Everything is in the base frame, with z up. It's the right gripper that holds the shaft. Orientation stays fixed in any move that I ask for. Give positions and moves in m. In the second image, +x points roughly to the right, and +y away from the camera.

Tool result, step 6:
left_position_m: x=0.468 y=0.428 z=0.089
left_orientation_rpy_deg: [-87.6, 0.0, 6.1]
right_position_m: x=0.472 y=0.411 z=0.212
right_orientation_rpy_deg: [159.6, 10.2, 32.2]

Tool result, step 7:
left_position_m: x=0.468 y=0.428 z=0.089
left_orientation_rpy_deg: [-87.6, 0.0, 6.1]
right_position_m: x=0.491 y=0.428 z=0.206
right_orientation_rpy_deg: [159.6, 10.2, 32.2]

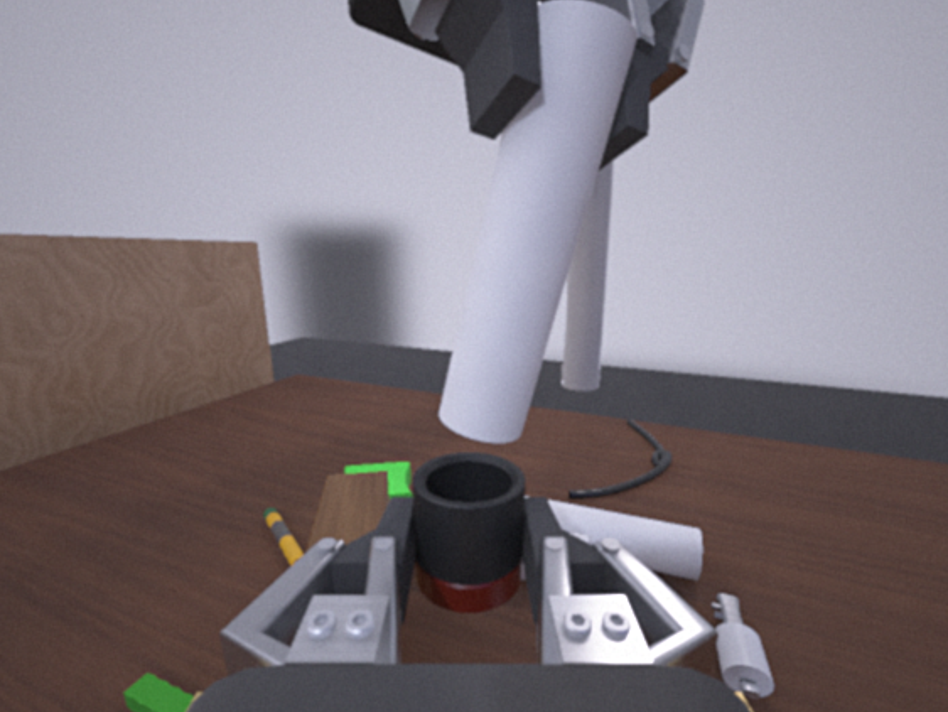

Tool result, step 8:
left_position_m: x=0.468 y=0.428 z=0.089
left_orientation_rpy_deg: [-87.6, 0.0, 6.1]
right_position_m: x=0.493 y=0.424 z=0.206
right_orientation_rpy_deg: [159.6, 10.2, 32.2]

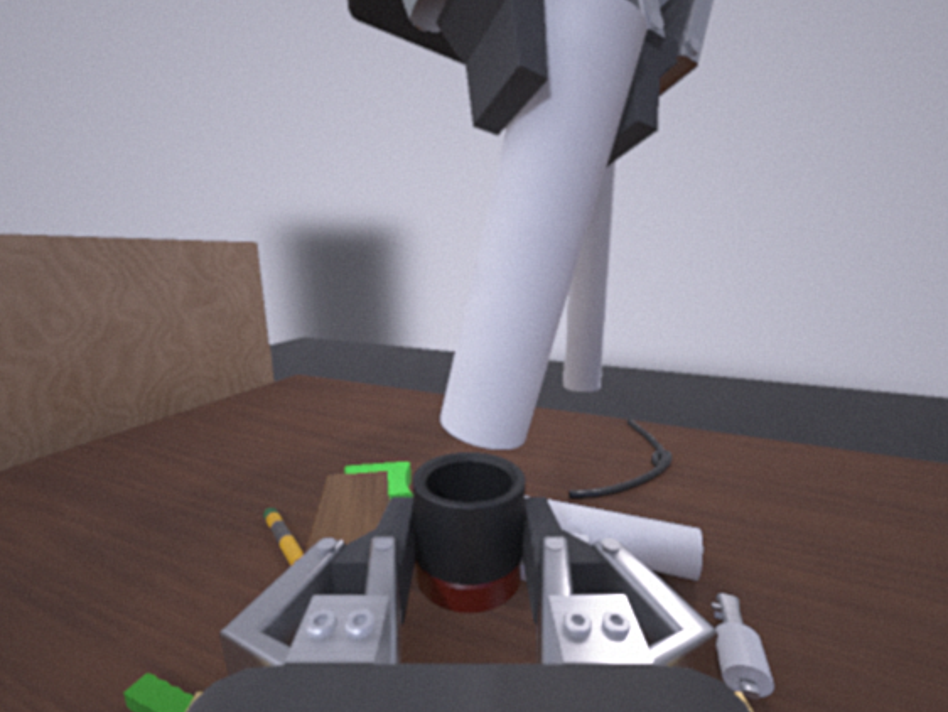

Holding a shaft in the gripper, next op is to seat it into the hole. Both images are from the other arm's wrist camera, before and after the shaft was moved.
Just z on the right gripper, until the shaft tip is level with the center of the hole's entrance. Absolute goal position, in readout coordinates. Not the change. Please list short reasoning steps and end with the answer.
Now at x=0.493 y=0.424 z=0.206
Move by x=0.000 y=0.000 z=-0.015
x: 0.493 + 0.000 = 0.493
y: 0.424 + 0.000 = 0.424
z: 0.206 - 0.015 = 0.191
Final answer: x=0.493 y=0.424 z=0.191
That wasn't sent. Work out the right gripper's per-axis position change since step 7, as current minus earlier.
x=0.002 y=-0.004 z=0.000
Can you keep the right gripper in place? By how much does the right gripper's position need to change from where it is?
x=0.000 y=0.000 z=0.000
